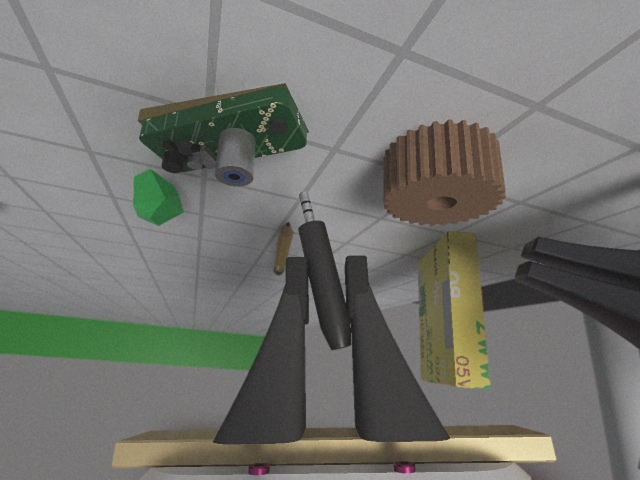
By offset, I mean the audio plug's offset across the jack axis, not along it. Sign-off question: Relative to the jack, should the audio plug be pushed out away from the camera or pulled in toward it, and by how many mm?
In toward the camera, 7.0 mm

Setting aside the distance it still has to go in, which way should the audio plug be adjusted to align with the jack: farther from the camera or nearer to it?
Nearer

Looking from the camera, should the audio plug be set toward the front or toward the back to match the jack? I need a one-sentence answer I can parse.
It should be set toward the front.

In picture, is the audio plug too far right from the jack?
Yes

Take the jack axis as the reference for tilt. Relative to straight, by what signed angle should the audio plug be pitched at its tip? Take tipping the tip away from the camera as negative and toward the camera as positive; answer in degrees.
+2.5°

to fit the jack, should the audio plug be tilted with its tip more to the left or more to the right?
right
